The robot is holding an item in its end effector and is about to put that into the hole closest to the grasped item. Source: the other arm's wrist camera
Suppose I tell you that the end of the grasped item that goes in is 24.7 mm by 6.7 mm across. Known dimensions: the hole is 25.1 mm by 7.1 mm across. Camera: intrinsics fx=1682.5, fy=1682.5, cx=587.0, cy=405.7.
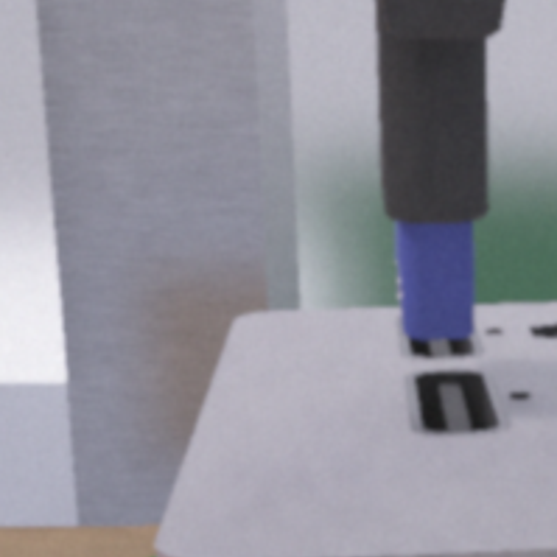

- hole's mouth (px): [454, 399]
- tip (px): [434, 311]
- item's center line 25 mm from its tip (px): [428, 55]
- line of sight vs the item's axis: 78 deg
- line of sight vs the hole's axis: 76 deg

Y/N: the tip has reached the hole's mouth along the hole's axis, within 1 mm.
no
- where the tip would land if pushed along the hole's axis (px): [436, 384]

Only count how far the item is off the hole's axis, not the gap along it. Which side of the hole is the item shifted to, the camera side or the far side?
The far side, 6.8 mm.

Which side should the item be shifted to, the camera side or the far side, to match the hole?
The camera side, 6.8 mm.

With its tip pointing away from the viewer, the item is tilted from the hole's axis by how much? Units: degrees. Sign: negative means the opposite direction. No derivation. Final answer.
2
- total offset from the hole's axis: 7.0 mm
